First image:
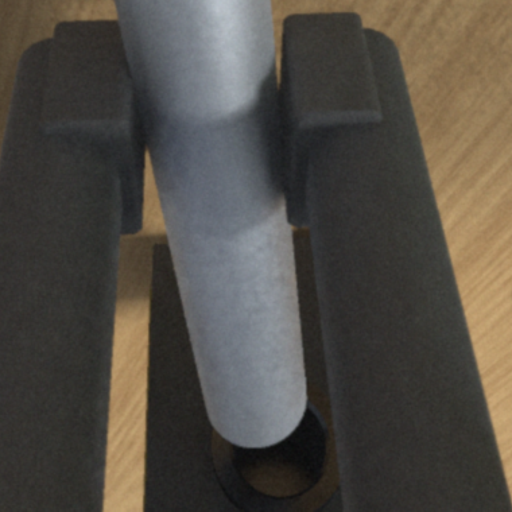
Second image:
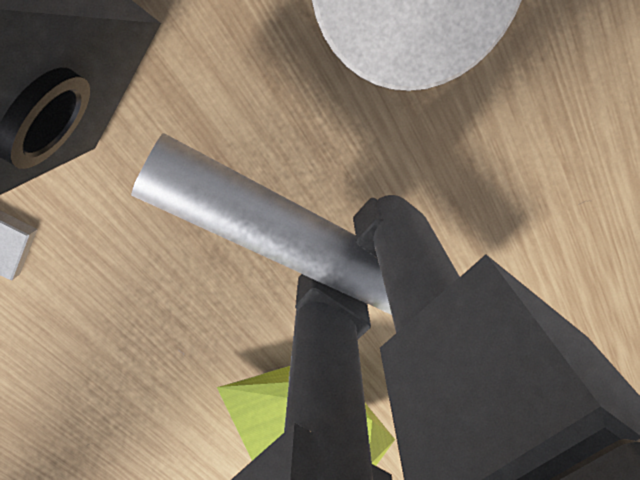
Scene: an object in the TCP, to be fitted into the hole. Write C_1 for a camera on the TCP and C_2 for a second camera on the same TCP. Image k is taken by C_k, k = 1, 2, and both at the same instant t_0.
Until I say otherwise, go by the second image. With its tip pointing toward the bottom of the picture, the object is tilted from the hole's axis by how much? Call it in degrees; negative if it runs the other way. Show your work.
Tip at [147, 164]
50 mm back along its center line: [315, 247]
If it were straight, that would be at [307, 270]
The difference has a component of 24.7 px toward the top of the picture
At about 3.45 px/mm, that's 24.7 / 3.45 = 7.2 mm
Its back end leans asin(7.2 / 50) = 8° that way, so its tip points toward the bottom of the picture
=> 8
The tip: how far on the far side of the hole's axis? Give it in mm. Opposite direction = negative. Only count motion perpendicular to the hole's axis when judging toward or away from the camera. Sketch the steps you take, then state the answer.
The second image: tip at [147, 164], hole at [53, 123]
The first image: tip at [255, 396], hole at [279, 442]
Let g be the gap along the axis, d the offset away from the second image's camera, and s the offset downward in the second image
s ≈ -4.4 mm
In the second image it looks 20.0 mm out along the axis: 0.94 g + 0.33 d + 0.01 s = 20.0
In the first image it looks 6.5 mm out along the axis: 0.32 g + 0.9 d - 0.29 s = 6.5
Solving: g = 22.0 mm, d = -2.0 mm
=> -2.0
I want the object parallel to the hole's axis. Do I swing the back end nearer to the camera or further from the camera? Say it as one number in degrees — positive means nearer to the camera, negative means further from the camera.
4
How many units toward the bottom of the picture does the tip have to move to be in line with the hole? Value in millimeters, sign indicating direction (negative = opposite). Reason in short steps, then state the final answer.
Tip at [147, 164], hole at [53, 123]
Gap along the axis ≈ 22.0 mm
Pushed straight in, it lands at [62, 106]
Its miss has a component of 19.0 px toward the top of the picture
Scale that way ≈ 4.29 px/mm
Offset = 19.0 / 4.29 = 4.4 mm
=> 4.4
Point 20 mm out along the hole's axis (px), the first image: [283, 400]
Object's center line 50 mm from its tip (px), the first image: [225, 205]
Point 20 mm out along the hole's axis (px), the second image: [131, 174]
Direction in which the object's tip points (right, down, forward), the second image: [-0.83, -0.42, -0.36]
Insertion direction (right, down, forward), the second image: [-0.79, -0.55, -0.28]
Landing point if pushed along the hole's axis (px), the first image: [253, 442]
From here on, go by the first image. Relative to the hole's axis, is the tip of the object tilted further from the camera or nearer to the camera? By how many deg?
Nearer, 7°
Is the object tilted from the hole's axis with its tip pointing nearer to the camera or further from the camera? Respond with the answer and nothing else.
Nearer
